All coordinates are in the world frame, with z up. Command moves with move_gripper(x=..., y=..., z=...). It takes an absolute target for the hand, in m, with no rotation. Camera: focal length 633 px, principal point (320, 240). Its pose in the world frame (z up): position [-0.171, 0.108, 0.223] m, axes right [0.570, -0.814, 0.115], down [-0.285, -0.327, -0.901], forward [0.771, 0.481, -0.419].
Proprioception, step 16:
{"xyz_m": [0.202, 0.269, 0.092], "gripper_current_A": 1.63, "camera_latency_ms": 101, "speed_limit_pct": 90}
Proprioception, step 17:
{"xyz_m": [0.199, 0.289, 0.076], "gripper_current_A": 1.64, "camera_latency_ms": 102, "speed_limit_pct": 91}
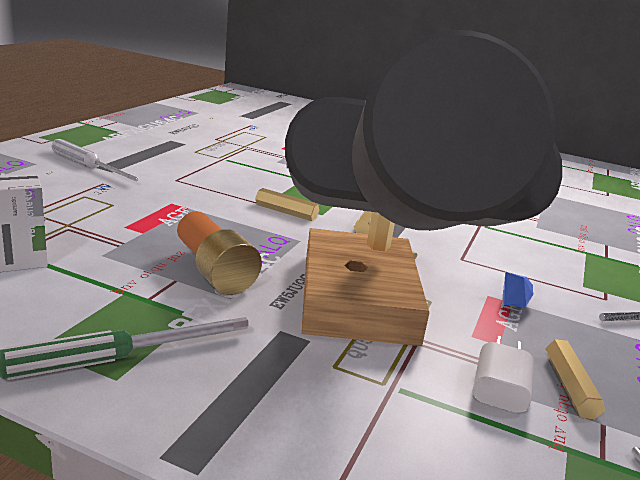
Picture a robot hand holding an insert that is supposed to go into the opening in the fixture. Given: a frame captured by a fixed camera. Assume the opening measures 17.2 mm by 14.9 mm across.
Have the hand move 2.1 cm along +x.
move_gripper(x=0.220, y=0.289, z=0.076)
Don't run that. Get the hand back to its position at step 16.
move_gripper(x=0.202, y=0.269, z=0.092)
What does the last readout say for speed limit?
91%
